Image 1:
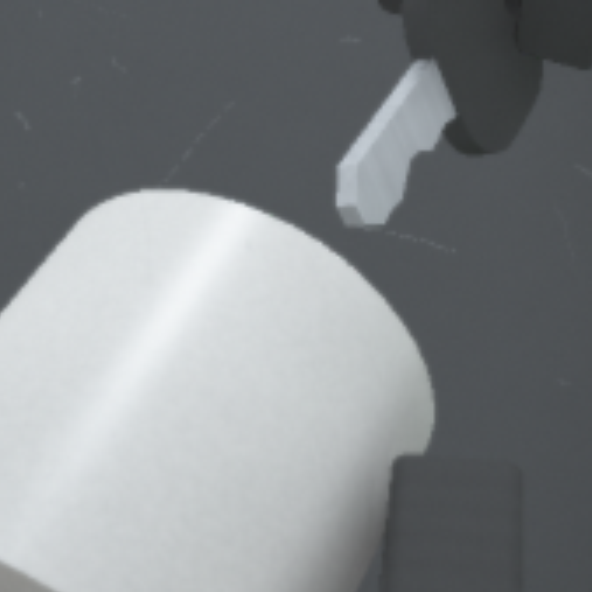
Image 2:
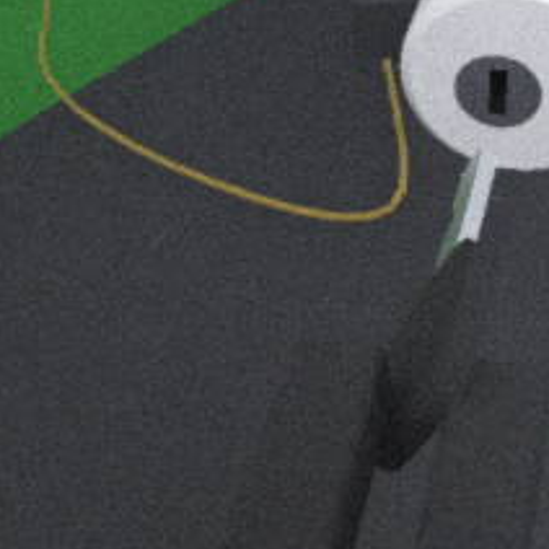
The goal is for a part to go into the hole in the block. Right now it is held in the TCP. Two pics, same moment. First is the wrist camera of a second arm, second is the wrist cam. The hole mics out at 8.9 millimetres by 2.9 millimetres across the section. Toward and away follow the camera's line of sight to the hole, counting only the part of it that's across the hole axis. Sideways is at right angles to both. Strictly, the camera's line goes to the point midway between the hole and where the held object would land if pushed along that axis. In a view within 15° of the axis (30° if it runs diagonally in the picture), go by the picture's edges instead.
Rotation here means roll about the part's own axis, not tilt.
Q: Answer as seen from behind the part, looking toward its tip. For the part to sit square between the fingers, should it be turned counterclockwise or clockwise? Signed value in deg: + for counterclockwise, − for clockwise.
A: 27.1

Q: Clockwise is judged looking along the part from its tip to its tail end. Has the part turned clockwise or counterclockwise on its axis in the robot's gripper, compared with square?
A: counterclockwise

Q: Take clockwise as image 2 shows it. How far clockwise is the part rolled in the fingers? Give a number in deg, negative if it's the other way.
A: 27.1
